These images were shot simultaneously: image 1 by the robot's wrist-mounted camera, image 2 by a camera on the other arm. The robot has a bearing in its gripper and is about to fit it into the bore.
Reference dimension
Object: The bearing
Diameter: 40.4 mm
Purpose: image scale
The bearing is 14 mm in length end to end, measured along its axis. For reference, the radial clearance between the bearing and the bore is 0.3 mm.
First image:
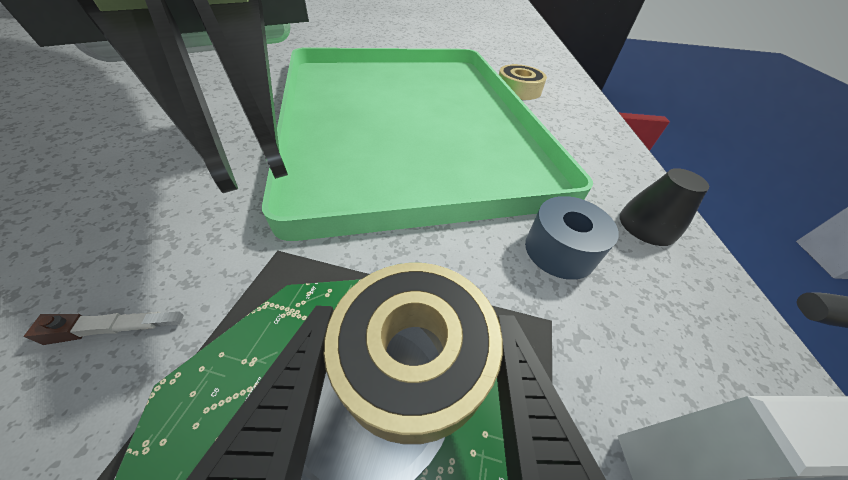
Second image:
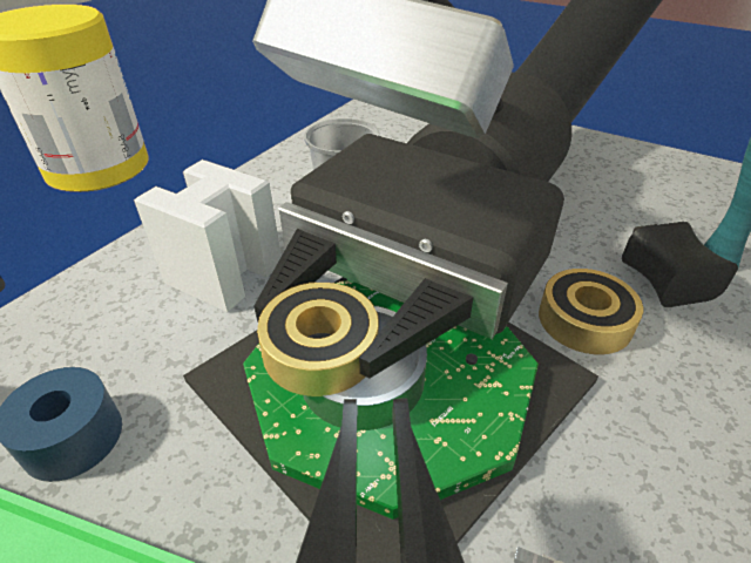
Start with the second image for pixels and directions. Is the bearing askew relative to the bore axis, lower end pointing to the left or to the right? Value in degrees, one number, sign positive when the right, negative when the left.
-1
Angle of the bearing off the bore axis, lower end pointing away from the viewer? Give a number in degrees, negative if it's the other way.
1
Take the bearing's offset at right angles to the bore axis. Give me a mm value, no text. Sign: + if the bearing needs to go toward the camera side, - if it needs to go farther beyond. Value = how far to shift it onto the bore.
2
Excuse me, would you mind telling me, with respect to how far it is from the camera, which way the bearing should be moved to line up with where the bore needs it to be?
Nearer the camera
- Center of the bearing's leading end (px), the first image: (414, 354)
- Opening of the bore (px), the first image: (363, 383)
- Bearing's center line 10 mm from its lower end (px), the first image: (414, 338)
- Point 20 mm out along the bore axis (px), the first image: (352, 353)
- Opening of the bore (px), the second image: (361, 350)
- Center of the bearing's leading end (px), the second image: (320, 348)
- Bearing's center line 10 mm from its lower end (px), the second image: (319, 329)
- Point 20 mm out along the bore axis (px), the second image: (360, 310)
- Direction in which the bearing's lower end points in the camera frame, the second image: [-0.02, 0.75, 0.66]
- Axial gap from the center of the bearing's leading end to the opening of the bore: 1 mm
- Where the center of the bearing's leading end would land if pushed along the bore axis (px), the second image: (320, 350)
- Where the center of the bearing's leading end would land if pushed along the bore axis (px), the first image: (414, 355)
